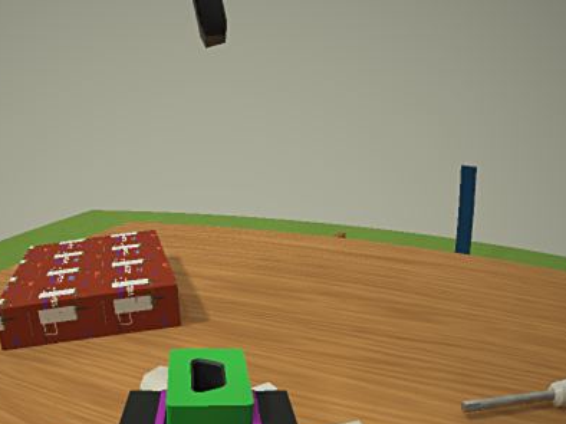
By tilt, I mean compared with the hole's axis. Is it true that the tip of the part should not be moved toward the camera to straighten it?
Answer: Yes

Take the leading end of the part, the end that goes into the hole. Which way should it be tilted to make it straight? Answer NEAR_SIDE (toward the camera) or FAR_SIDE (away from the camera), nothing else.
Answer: FAR_SIDE

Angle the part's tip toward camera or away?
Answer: away

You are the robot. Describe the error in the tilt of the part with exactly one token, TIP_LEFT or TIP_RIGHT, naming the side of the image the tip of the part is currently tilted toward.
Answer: TIP_RIGHT

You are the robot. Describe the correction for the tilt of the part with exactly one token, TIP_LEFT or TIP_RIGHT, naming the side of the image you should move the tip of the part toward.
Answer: TIP_LEFT

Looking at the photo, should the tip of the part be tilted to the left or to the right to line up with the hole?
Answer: To the left.

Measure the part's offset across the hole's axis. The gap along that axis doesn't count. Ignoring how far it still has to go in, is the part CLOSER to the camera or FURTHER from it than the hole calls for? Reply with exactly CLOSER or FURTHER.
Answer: CLOSER

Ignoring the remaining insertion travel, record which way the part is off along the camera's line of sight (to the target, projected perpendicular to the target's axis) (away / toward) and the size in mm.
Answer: Toward, 2 mm

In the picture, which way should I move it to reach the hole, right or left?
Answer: left

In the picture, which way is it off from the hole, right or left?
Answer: right

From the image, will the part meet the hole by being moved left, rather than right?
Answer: Yes
